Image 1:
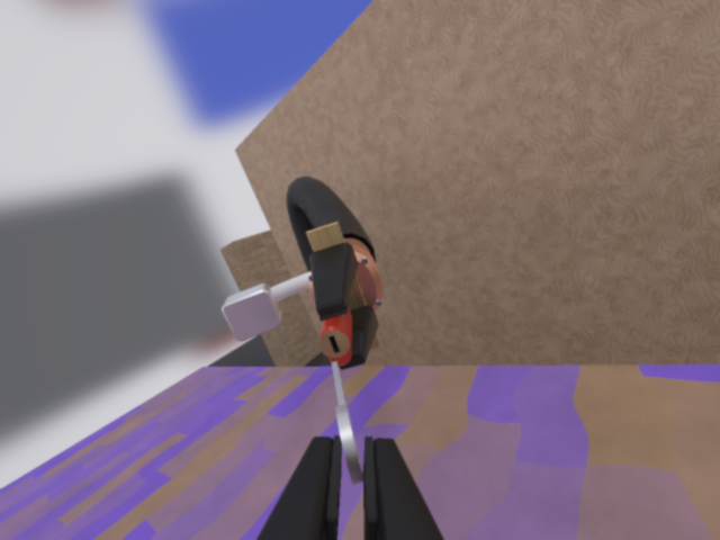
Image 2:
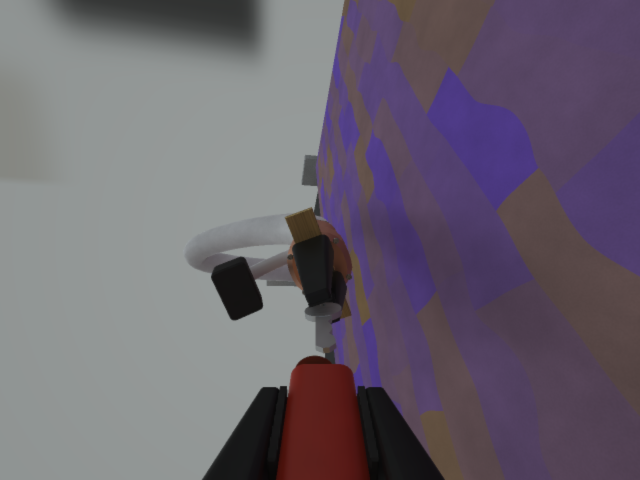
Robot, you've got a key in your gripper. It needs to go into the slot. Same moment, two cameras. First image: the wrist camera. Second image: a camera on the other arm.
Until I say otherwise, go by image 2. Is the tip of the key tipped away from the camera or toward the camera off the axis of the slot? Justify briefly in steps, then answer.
Tip at [326, 350]
50 mm back along its center line: [322, 307]
If it were straight, that would be at [324, 293]
The difference has a component of 13.5 px away from the camera
At about 1.51 px/mm, that's 13.5 / 1.51 = 8.9 mm
Its rear end leans asin(8.9 / 50) = 10° that way, so its tip points toward the camera
Answer: toward

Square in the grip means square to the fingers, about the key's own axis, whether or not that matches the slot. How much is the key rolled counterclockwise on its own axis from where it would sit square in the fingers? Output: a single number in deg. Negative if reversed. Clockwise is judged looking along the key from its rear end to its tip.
14

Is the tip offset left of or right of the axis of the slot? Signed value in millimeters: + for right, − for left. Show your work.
Tip at [326, 350], slot at [314, 372]
Gap along the axis ≈ 12.2 mm
Pushed straight in, it lands at [327, 372]
Its miss has a component of 12.3 px right
Scale that way ≈ 2.74 px/mm
Offset = 12.3 / 2.74 = 4.5 mm
Answer: 4.5
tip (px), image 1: [335, 367]
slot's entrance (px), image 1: [334, 344]
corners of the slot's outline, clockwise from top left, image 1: [328, 337], [333, 335], [340, 351], [334, 353]
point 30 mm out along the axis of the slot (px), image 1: [329, 385]
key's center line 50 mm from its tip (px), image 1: [352, 459]
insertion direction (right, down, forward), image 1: [-0.01, -0.29, 0.96]
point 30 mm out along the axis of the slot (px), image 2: [316, 325]
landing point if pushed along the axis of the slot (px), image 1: [337, 352]

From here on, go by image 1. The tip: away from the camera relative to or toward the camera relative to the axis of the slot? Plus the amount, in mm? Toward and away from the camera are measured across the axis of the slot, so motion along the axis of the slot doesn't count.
away, 4.1 mm

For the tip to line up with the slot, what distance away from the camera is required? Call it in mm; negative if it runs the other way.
-4.1

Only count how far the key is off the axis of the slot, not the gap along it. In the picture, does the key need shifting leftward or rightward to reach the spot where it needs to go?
It needs shifting leftward.
